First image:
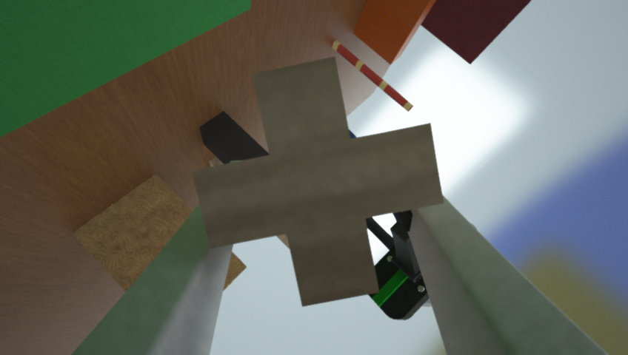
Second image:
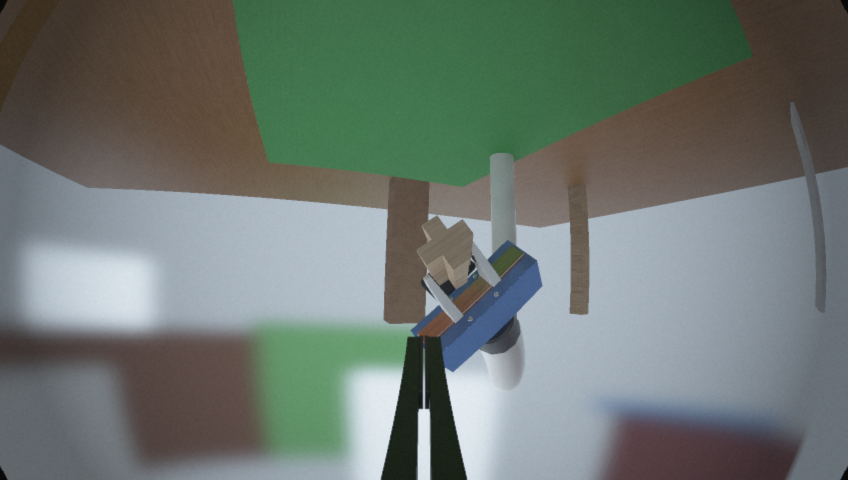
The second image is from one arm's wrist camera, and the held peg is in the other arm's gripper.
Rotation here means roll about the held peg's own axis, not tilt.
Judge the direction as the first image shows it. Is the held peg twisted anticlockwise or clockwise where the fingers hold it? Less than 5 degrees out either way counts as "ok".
Anticlockwise
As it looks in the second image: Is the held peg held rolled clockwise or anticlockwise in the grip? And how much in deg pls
Clockwise, 9 degrees
